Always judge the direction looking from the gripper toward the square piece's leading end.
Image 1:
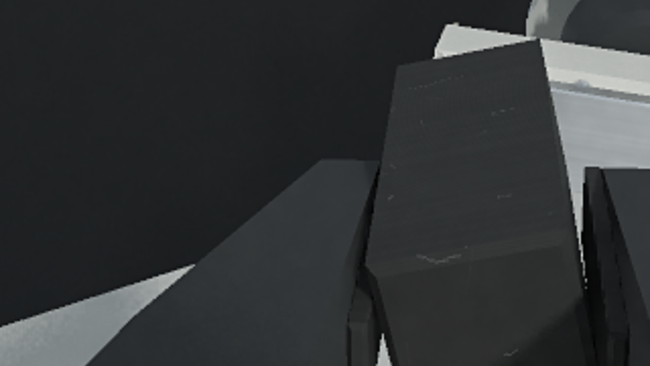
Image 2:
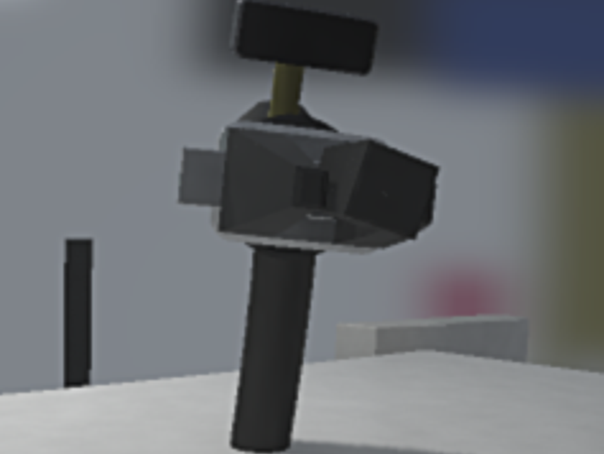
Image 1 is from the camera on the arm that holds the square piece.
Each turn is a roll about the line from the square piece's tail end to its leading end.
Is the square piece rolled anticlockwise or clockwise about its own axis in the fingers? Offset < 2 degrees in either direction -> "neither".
anticlockwise
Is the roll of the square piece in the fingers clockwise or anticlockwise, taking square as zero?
anticlockwise
